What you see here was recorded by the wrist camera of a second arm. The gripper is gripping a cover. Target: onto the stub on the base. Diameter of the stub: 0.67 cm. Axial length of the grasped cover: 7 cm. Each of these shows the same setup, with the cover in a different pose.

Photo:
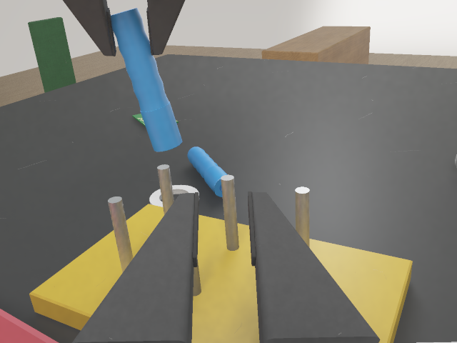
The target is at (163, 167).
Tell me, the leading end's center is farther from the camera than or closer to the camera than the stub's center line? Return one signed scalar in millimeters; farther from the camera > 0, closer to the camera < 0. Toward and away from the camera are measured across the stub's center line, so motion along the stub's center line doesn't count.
-2
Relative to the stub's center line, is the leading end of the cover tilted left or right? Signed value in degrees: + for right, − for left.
10

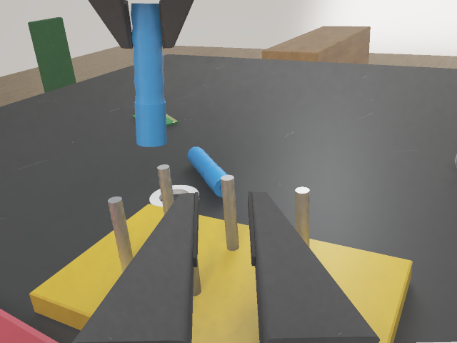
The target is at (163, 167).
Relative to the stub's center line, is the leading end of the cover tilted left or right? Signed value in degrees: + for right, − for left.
-6

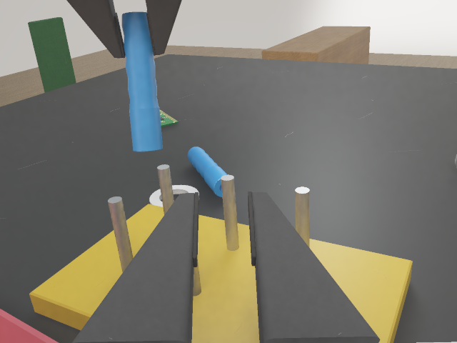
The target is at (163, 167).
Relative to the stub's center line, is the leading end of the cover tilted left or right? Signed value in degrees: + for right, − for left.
-3

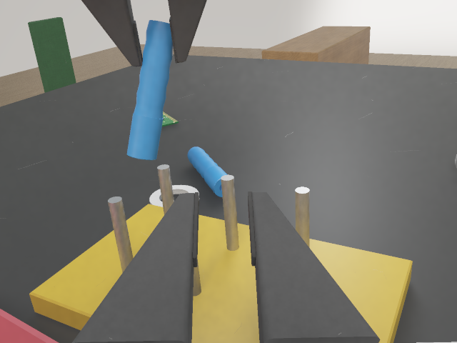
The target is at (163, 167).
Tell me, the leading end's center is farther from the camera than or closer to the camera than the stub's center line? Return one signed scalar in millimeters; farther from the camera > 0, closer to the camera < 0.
0
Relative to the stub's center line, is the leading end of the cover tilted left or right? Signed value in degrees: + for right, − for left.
-17

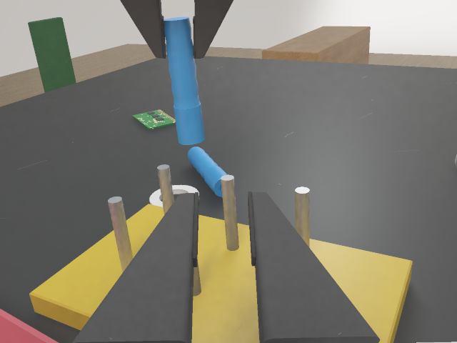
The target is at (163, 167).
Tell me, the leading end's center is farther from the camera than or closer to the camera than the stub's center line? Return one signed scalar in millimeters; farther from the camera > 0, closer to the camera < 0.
27
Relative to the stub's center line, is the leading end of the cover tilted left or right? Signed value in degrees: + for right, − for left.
1

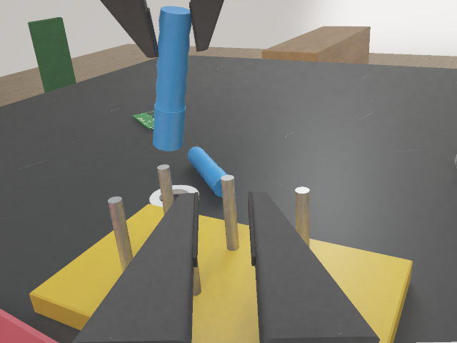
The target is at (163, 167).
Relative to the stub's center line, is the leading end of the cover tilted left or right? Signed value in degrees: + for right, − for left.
-10

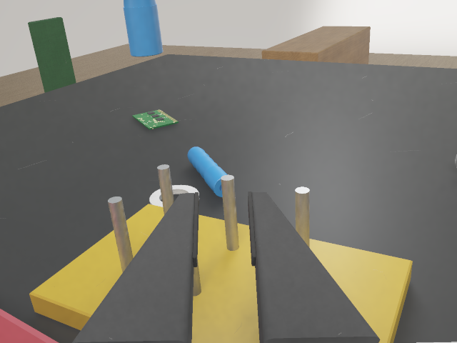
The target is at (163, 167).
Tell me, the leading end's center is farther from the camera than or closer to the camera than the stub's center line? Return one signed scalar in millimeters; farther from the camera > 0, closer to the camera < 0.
0
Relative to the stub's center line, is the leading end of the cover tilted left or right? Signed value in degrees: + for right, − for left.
0

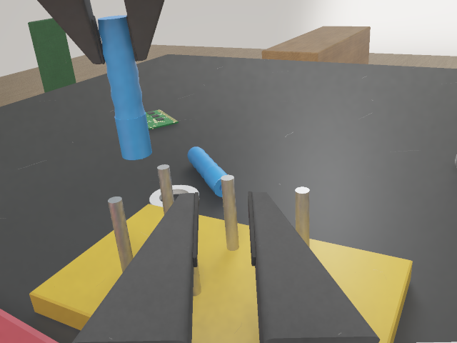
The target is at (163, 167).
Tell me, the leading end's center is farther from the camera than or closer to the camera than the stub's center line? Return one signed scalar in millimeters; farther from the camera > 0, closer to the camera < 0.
0
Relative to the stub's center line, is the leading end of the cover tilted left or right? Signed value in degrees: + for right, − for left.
1
